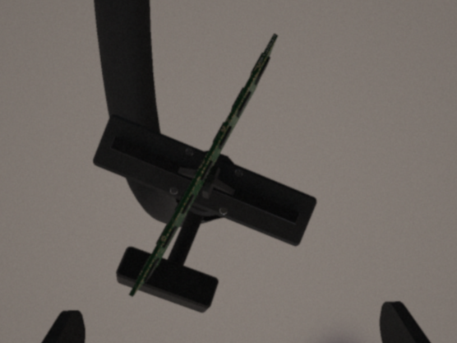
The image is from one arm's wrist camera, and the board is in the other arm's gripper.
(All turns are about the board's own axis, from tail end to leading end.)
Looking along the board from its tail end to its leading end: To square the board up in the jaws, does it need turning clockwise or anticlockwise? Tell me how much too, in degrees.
Clockwise, 7°
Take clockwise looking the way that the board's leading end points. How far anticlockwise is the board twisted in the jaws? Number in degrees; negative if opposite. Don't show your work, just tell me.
7
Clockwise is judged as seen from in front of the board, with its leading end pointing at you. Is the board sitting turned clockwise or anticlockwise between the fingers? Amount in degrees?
Clockwise, 7°
